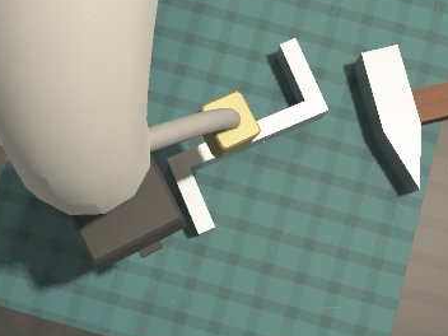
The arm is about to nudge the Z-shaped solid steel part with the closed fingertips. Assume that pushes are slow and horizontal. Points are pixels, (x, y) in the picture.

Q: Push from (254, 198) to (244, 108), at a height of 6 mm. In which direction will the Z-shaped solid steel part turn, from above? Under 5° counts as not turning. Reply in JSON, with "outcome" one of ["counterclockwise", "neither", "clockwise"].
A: {"outcome": "neither"}
